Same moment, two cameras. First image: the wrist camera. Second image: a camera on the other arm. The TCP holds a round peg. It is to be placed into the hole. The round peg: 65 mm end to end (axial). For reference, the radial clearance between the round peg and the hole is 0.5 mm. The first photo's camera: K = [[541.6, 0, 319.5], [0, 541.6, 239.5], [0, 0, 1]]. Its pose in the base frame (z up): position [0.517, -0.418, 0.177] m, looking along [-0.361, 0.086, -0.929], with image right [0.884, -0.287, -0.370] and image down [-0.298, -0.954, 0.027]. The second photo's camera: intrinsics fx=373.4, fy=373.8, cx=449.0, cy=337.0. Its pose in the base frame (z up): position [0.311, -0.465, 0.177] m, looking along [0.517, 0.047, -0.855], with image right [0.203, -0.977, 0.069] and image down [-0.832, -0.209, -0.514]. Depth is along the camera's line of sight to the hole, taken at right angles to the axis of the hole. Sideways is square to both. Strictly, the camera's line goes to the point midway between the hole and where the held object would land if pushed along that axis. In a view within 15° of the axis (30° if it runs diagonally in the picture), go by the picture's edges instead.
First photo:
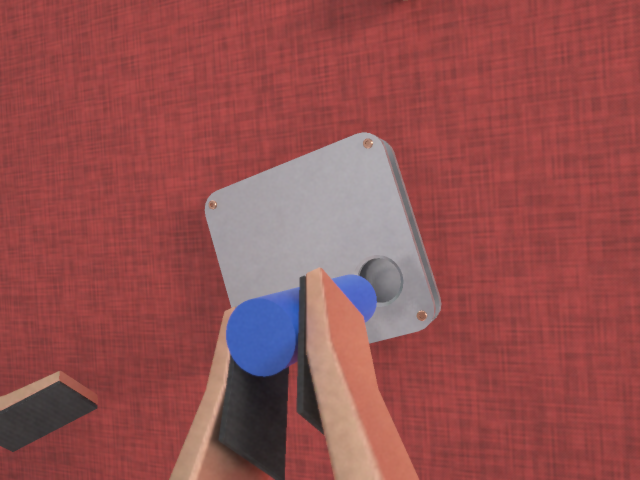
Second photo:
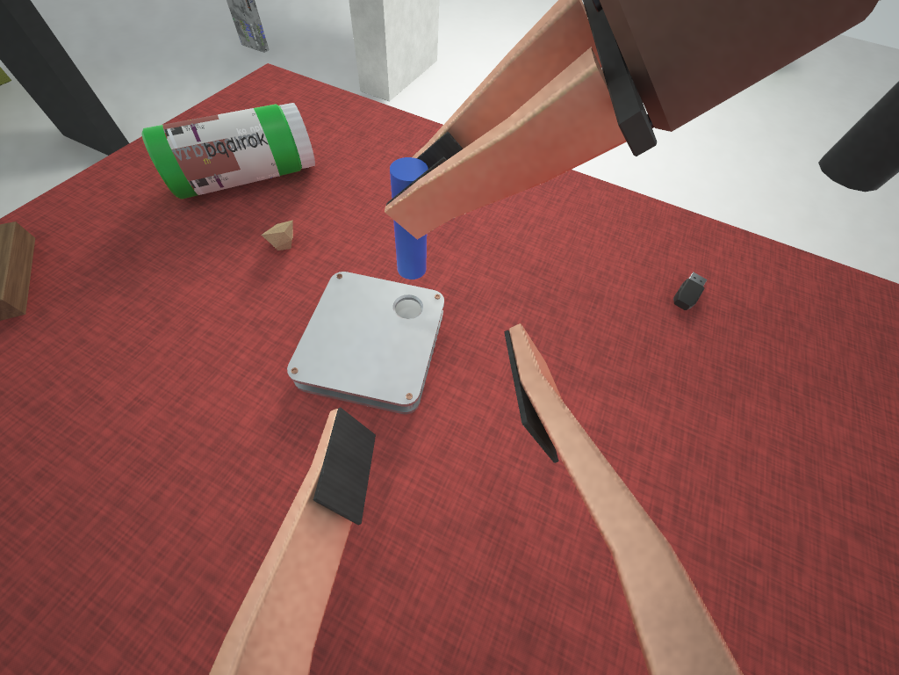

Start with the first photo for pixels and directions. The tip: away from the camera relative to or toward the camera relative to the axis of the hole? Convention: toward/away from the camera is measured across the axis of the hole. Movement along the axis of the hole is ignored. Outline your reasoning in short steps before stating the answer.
The first photo: tip at x=351, y=300, hole at x=377, y=280
The second photo: tip at x=411, y=268, hole at x=408, y=306
Let g be the gap along the axis, d the offset away from the first photo's camera, and s the offset downward in the first photo
s ≈ 3.1 mm
In the first photo it looks 10.3 mm out along the axis: 0.29 g + 0.96 d - 0.02 s = 10.3
In the second photo it looks 22.6 mm out along the axis: 0.58 g - 0.79 d - 0.17 s = 22.6
Solving: g = 38.7 mm, d = -0.9 mm
=> Toward
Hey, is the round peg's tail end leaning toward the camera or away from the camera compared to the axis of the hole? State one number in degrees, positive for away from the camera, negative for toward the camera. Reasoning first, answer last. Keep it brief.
If it were straight, the round peg would be seen about 20° from end-on
It's seen about 19° from end-on
Its tail end leans 20 - 19 = 1° toward the camera, so its tip points away from the camera
=> -1
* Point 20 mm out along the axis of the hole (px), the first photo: x=362, y=286
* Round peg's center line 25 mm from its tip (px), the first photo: x=324, y=311
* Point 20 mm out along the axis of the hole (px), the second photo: x=407, y=288
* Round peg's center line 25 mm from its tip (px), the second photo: x=410, y=236
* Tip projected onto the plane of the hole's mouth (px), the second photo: x=412, y=306
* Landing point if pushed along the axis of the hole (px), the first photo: x=382, y=287
